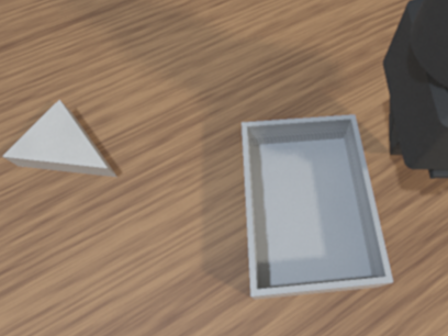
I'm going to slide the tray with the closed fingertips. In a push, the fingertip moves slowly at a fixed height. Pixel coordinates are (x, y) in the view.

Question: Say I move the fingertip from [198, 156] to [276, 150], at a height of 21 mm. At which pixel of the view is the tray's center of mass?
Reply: [306, 204]

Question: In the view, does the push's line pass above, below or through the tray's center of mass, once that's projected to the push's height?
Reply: Above it

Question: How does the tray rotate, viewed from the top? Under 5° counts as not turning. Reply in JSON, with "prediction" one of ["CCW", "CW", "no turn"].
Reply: {"prediction": "CW"}
